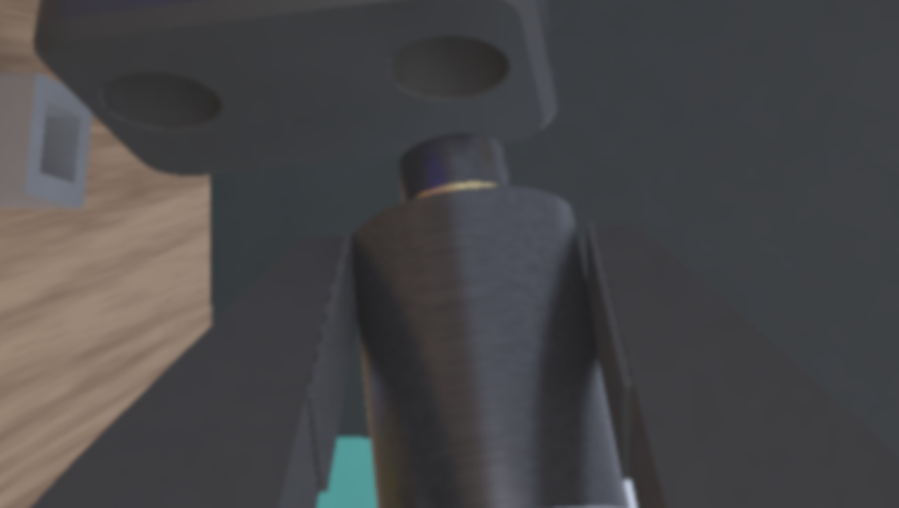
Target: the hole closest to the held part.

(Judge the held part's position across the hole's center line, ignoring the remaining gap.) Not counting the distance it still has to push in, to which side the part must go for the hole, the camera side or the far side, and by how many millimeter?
To the camera side, 2.0 mm.
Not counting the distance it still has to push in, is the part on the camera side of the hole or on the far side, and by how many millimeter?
On the far side, 2.0 mm.
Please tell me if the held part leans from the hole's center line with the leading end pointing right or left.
left
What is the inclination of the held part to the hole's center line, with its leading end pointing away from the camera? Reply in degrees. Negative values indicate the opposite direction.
-1
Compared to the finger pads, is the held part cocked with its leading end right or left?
left
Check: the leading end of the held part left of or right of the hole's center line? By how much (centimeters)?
0.00 cm
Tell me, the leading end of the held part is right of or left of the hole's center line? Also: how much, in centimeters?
0.00 cm
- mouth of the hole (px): (448, 69)
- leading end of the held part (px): (451, 157)
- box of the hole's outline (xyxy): [389, 37, 507, 99]
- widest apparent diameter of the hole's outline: 118 px
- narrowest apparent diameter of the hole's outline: 62 px
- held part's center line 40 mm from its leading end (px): (497, 474)
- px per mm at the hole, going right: 7.7
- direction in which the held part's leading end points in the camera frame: [-0.14, -0.90, 0.41]
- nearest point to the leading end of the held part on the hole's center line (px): (450, 150)
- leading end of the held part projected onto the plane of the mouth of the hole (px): (449, 77)
